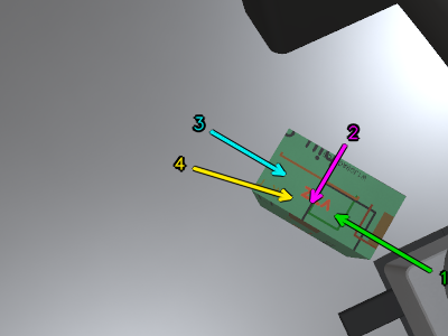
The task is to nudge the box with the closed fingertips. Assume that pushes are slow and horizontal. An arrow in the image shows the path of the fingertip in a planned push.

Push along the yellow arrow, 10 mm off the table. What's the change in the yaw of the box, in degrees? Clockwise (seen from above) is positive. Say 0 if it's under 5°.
0

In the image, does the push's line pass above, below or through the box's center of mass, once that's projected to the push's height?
Through it

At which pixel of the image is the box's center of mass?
(322, 201)

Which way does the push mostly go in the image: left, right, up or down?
right

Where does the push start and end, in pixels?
From (194, 168) to (290, 197)
